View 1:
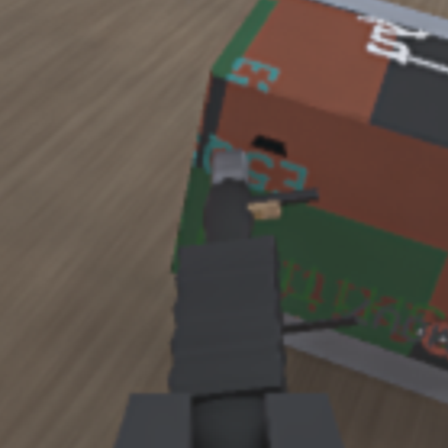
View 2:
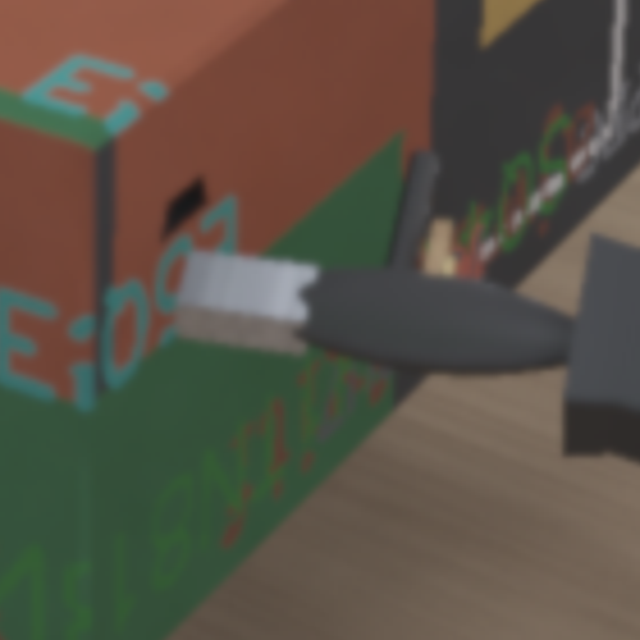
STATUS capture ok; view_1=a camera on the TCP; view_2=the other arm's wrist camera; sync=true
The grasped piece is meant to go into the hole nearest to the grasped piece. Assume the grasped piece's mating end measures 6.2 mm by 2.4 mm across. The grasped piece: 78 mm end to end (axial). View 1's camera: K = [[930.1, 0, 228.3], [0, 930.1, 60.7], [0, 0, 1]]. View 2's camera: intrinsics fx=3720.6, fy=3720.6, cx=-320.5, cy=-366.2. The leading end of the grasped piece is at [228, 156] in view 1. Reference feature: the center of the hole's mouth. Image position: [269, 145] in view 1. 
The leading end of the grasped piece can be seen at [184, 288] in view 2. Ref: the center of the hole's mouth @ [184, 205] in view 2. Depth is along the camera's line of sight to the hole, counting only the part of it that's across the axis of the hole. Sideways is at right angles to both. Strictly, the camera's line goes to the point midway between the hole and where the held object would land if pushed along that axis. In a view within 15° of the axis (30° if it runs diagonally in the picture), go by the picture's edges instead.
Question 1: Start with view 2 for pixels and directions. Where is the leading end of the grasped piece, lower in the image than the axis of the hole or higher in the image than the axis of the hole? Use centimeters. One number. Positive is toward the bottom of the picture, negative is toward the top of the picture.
0.52
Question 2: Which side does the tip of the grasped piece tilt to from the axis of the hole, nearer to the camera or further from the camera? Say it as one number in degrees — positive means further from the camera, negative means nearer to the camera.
-13.7
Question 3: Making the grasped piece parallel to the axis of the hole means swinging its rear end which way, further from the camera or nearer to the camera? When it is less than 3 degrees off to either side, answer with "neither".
nearer
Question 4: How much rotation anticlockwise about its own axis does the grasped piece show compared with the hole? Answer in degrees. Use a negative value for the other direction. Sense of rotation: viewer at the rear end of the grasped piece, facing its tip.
20.1
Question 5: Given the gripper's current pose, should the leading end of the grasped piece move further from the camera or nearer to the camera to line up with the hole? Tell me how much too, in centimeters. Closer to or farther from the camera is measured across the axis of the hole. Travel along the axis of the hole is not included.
further, 0.35 cm
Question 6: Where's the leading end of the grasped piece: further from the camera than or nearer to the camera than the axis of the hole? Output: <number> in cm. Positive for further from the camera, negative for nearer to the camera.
-0.35
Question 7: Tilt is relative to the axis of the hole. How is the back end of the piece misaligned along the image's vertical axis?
Tilted up
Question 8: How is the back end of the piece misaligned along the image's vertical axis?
Tilted up
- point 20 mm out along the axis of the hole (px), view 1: [236, 212]
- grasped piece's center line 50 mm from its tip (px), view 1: [228, 396]
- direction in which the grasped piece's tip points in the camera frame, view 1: [0.00, -0.48, 0.88]
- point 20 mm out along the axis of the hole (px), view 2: [458, 290]
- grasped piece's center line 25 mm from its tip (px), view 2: [571, 342]
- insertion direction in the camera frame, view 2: [-0.80, -0.19, 0.57]
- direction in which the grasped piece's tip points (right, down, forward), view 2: [-0.94, -0.08, 0.33]
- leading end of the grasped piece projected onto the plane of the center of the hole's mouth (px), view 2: [141, 273]
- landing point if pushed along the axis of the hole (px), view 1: [234, 146]
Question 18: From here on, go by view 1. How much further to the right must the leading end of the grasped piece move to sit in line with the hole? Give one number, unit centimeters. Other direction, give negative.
0.51
